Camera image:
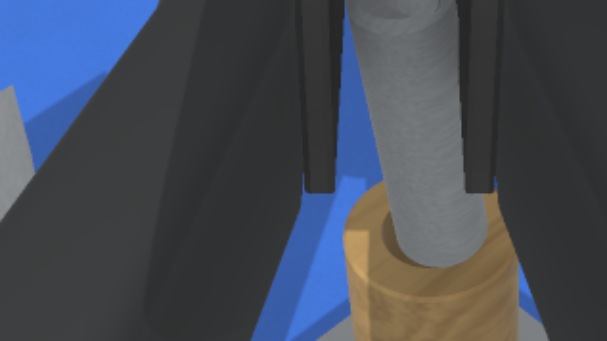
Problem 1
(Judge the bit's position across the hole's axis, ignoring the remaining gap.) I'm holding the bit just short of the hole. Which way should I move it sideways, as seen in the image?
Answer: Left.
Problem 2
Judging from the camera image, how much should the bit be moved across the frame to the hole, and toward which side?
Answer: 1.2 mm toward the left
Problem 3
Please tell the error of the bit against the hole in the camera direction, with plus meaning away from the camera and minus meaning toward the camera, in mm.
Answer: -2.4 mm
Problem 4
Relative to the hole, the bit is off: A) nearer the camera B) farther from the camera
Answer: A
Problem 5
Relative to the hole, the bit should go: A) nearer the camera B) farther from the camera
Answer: B
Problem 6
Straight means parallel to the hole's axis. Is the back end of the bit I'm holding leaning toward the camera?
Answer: Yes.
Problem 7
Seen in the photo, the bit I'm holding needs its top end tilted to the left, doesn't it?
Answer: No
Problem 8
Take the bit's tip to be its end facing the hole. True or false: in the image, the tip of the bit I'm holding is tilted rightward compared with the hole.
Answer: True
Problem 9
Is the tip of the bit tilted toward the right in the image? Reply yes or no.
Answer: yes
